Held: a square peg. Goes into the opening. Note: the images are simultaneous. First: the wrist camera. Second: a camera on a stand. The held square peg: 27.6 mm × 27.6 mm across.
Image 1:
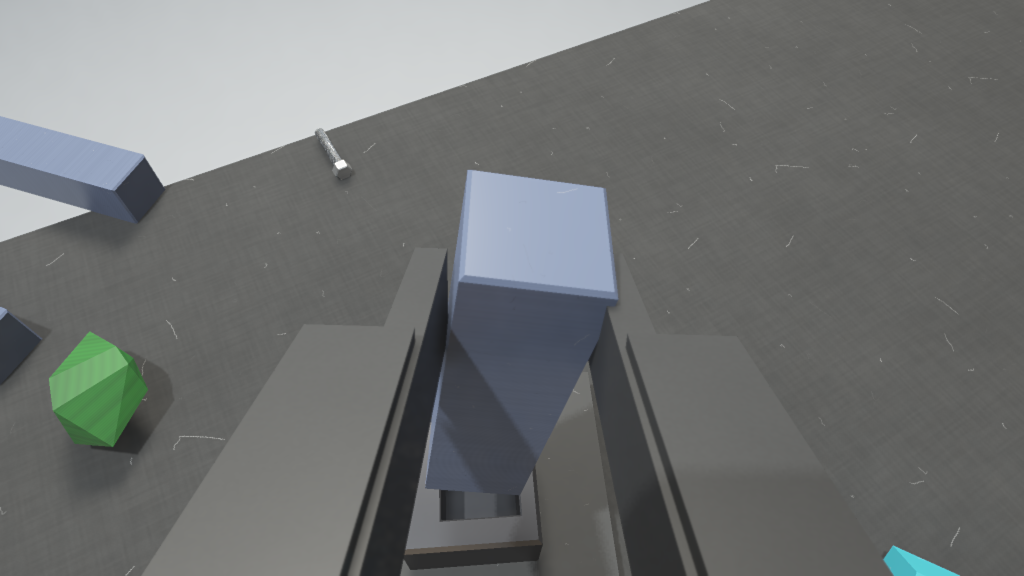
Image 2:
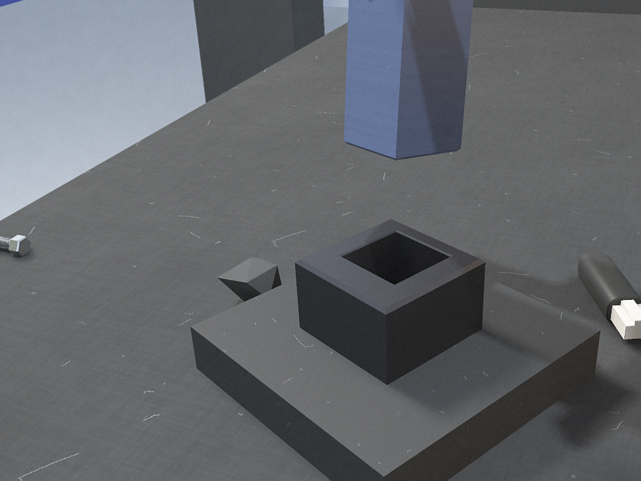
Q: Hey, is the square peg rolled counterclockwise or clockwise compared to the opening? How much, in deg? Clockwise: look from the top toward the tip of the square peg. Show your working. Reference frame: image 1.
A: Across its tip, its midline runs from (432, 444) to (516, 451)
Matched to the opening, that would run from (431, 448) to (516, 447)
So it's rolled about 5° clockwise
=> 5 deg clockwise
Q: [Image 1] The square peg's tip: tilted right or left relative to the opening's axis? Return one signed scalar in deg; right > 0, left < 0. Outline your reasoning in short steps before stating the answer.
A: Tip at (474, 448)
50 mm back along its center line: (499, 363)
If it were straight, that would be at (469, 375)
The difference has a component of 31.4 px right
At about 4.19 px/mm, that's 31.4 / 4.19 = 7.5 mm
Its top leans asin(7.5 / 50) = 9° that way, so its tip points left
=> -9
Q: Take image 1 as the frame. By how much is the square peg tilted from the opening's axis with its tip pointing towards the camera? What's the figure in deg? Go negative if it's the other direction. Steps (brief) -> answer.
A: Tip at (474, 448)
50 mm back along its center line: (499, 363)
If it were straight, that would be at (469, 375)
The difference has a component of 10.8 px away from the camera
At about 3.77 px/mm, that's 10.8 / 3.77 = 2.9 mm
Its top leans asin(2.9 / 50) = 3° that way, so its tip points towards the camera
=> 3
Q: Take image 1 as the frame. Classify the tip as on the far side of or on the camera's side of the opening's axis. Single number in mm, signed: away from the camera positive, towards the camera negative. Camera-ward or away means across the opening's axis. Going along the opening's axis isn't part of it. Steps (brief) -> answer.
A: Image 1: tip at (474, 448), opening at (479, 477)
Image 2: tip at (401, 147), opening at (395, 255)
Let g be the gap along the axis, d the offset away from image 1's camera, and s the offset to the right in image 1
s ≈ -0.7 mm
In image 1 it looks 8.7 mm out along the axis: 0.29 g + 0.96 d = 8.7
In image 2 it looks 36.0 mm out along the axis: 0.87 g + 0.34 d + 0.35 s = 36.0
Solving: g = 43.2 mm, d = -4.0 mm
=> -4.0
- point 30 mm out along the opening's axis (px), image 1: (477, 449)
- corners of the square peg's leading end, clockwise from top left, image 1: (435, 406), (517, 413), (516, 493), (428, 486)
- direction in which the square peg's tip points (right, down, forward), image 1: [-0.17, 0.60, 0.78]
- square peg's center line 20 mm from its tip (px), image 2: (405, 87)
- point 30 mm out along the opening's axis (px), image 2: (394, 179)
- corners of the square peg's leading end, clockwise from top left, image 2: (347, 143), (406, 136), (456, 151), (395, 160)
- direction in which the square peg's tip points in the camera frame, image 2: [-0.02, 0.94, 0.34]
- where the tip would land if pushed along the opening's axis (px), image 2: (402, 260)
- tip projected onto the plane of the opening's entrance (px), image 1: (478, 489)
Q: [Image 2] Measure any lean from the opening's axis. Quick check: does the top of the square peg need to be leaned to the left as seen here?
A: Yes.
